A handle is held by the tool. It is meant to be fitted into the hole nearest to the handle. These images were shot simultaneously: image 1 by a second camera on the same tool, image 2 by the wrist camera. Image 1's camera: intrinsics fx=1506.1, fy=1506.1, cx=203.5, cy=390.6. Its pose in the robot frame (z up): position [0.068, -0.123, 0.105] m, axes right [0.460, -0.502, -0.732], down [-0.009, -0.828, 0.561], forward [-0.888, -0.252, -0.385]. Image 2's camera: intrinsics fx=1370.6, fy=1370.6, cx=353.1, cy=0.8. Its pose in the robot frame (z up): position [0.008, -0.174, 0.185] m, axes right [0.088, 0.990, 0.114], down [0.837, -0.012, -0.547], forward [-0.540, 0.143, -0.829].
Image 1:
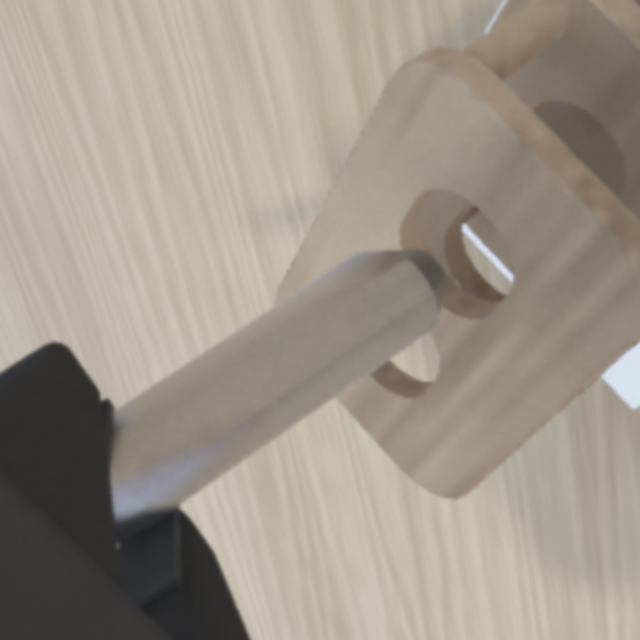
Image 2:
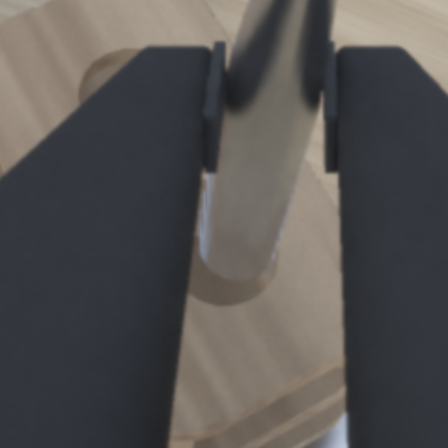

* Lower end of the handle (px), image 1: (419, 273)
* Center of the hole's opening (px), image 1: (454, 255)
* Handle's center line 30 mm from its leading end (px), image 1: (200, 420)
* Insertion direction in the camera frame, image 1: [0.73, -0.56, 0.39]
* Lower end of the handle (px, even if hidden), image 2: (235, 242)
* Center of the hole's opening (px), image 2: (217, 240)
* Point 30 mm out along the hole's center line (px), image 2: (225, 136)
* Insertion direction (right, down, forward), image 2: [-0.11, 0.55, 0.83]
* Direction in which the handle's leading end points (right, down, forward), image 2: [-0.17, 0.56, 0.81]
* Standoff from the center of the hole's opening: 7 mm
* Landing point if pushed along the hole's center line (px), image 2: (232, 264)
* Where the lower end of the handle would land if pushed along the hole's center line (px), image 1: (465, 237)
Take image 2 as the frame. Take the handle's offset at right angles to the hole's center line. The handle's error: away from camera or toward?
Toward the camera.
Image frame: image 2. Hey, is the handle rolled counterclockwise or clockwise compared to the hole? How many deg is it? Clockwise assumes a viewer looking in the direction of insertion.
Clockwise, 30.5°
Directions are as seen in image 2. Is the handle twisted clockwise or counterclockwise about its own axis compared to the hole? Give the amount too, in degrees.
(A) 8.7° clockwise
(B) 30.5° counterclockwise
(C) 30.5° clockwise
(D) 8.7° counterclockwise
C
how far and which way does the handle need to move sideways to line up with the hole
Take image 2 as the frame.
2 mm left
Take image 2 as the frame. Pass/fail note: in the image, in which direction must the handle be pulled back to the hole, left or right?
Left
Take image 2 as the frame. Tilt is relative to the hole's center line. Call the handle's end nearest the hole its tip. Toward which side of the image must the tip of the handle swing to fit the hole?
Right
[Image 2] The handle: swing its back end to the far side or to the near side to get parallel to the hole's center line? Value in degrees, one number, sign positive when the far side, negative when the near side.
-1.3
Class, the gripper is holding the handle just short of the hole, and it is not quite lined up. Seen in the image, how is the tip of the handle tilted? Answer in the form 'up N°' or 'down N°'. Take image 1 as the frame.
down 3.7°
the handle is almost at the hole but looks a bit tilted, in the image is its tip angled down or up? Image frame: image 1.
its tip is angled down.
